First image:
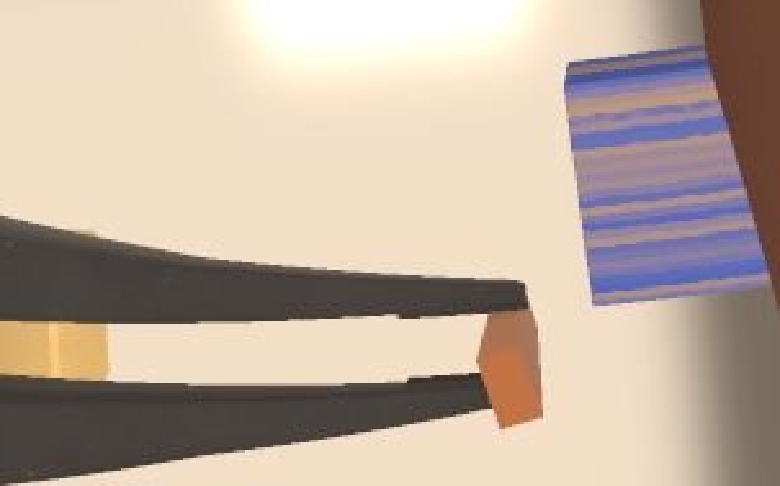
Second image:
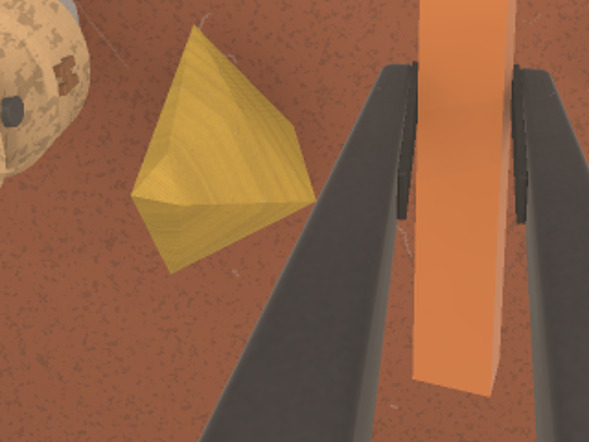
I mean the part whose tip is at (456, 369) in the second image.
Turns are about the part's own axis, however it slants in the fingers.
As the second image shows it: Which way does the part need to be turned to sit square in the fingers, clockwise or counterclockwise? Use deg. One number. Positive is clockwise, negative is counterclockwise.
-13

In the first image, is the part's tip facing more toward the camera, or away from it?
Toward

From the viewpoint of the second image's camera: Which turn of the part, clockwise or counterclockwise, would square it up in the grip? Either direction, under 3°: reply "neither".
Counterclockwise

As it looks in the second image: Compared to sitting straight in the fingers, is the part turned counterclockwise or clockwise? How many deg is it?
Clockwise, 13°

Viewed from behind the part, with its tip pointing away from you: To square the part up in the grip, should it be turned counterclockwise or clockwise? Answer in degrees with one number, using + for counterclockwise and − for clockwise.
13
